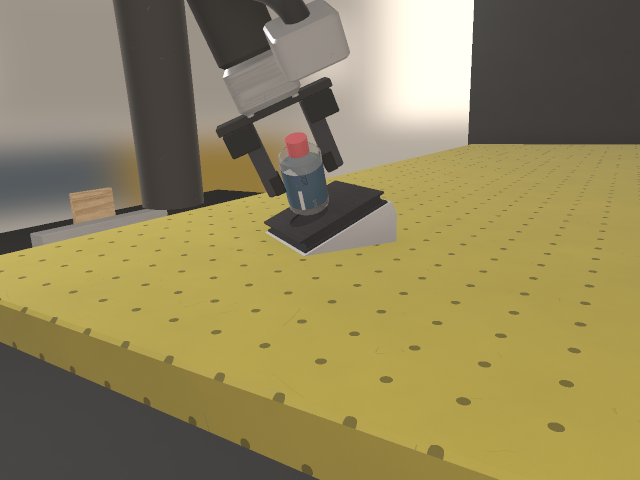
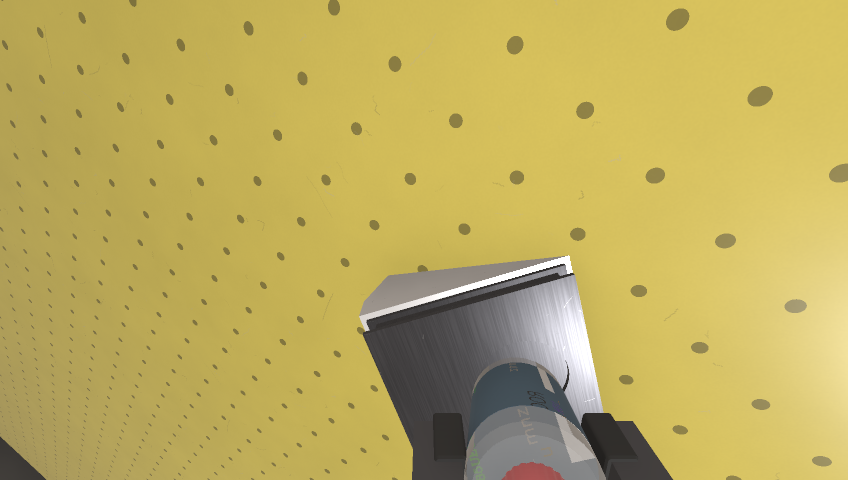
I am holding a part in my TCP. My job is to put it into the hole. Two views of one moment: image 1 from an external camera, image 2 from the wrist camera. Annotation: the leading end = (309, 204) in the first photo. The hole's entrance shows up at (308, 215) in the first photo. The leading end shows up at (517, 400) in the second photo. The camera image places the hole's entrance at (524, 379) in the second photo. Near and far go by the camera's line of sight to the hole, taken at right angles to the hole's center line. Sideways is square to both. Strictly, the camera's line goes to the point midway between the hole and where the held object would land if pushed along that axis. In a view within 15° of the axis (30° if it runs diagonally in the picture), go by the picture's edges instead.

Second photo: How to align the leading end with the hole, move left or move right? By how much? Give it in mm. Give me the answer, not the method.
5.0 mm right
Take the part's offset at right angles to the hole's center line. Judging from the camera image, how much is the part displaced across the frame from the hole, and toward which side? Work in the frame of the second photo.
5.0 mm toward the left
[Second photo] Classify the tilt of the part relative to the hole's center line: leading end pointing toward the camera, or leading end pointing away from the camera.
Away
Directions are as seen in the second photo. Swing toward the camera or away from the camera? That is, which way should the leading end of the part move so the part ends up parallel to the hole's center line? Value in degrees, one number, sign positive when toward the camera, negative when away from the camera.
21.3
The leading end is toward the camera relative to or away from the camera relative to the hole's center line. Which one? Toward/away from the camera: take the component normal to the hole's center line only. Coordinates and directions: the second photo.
Away
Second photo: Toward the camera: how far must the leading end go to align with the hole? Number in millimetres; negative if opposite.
0.8
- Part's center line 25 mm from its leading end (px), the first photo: (304, 178)
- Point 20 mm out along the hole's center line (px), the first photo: (298, 194)
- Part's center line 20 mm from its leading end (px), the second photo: (522, 430)
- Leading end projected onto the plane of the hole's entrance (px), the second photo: (512, 384)
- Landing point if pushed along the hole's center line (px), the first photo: (313, 212)
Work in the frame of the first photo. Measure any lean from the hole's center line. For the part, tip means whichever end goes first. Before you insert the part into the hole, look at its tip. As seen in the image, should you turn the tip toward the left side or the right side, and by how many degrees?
The right side, 10.1 degrees
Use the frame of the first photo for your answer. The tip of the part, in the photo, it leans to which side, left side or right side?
left
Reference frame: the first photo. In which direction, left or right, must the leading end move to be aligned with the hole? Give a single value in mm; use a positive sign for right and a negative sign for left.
-4.4
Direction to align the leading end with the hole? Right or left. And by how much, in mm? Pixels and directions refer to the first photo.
4.4 mm left
